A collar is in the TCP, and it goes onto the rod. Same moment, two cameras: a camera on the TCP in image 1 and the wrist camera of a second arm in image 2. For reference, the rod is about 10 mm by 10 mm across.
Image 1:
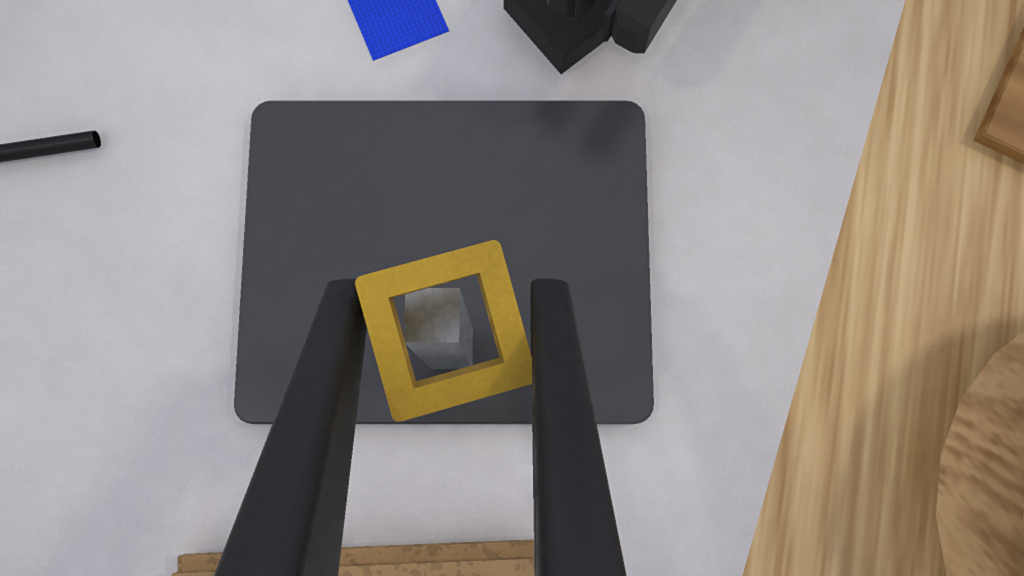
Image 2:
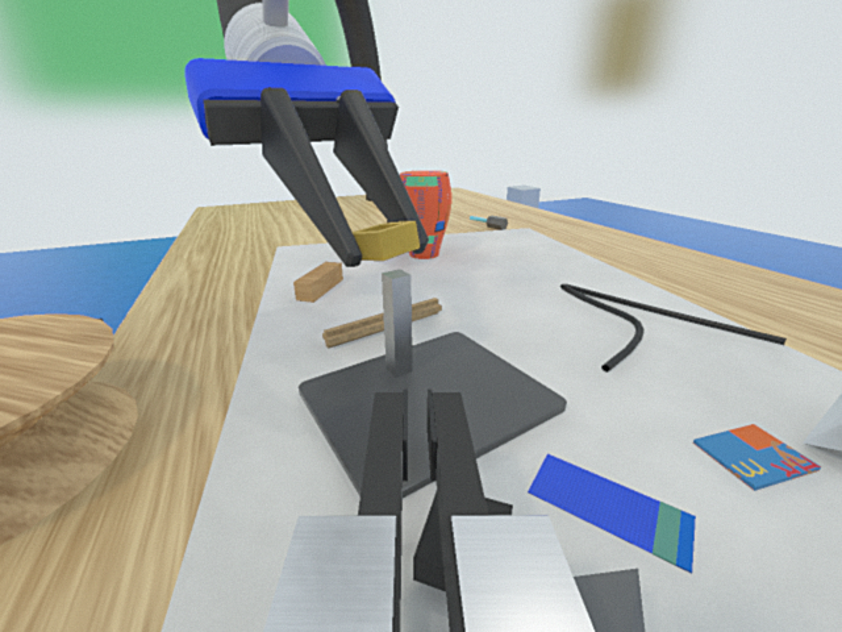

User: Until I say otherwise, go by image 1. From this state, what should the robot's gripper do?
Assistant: Tilt the collar's rear end 5° left and 10° up in the image, pivoting on its leading end. Twist it 16° clockwise, as seen from its rear end. Shift the collar 3.4 mm left and 3.6 mm up in the image. Then slide it straight on.

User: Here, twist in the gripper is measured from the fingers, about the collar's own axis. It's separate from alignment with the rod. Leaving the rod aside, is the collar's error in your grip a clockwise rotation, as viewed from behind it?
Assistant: No
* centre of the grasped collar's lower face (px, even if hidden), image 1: (446, 327)
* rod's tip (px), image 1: (432, 315)
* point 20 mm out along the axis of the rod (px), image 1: (420, 295)
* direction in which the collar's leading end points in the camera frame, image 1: [-0.08, 0.01, 1.00]
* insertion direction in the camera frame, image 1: [0.00, 0.18, 0.98]
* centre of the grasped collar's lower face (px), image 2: (385, 254)
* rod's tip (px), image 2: (396, 273)
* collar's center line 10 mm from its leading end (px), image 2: (380, 232)
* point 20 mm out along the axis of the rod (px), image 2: (394, 230)
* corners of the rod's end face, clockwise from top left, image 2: (381, 273), (399, 268), (411, 274), (392, 279)
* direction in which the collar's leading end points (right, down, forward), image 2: [0.18, 0.93, 0.31]
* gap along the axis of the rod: 9.2 mm
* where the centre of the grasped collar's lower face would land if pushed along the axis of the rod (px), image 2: (385, 273)
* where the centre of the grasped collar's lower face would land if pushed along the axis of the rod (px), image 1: (450, 334)

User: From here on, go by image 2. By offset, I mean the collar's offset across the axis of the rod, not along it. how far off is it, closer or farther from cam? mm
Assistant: farther, 1.6 mm

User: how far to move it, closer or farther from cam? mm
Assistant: closer, 1.6 mm
